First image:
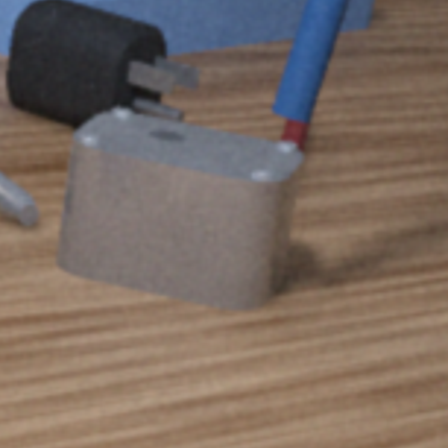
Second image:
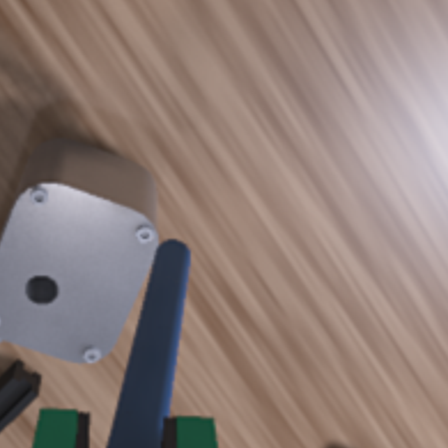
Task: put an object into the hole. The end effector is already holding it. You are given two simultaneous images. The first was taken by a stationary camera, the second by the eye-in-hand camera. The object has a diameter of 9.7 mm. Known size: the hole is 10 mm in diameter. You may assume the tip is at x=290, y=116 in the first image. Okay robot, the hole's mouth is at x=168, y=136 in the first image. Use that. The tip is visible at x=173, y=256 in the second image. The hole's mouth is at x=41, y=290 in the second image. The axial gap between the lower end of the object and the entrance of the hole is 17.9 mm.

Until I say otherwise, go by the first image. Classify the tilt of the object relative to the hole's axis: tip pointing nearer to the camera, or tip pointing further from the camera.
nearer
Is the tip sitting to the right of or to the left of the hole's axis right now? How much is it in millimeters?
right, 28.7 mm
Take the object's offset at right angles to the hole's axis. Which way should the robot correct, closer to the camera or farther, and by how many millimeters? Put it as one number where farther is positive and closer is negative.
+32.6 mm
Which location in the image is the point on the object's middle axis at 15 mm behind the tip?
x=310, y=56
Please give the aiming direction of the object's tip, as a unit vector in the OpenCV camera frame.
[-0.30, 0.93, 0.20]
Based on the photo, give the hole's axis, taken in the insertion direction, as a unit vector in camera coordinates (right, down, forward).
[-0.15, 0.93, 0.33]
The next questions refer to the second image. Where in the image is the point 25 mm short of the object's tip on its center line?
x=165, y=292
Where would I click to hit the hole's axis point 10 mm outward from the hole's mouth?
x=38, y=309
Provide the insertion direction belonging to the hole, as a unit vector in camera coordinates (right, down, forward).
[0.02, -0.35, 0.94]
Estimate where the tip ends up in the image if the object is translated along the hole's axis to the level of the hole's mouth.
x=171, y=224
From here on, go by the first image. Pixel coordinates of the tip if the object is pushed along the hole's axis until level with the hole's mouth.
x=278, y=188
